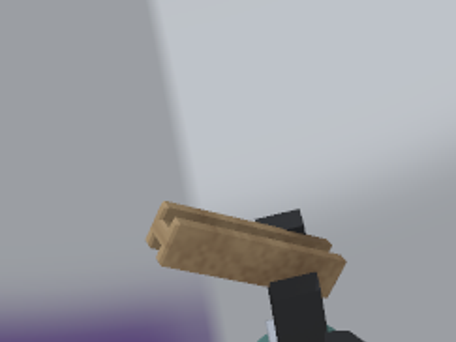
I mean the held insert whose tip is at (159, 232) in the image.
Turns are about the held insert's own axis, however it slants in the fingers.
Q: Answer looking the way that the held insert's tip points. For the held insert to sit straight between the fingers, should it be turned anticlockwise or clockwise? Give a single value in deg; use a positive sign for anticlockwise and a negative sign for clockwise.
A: 25

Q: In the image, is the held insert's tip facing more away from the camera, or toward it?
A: toward
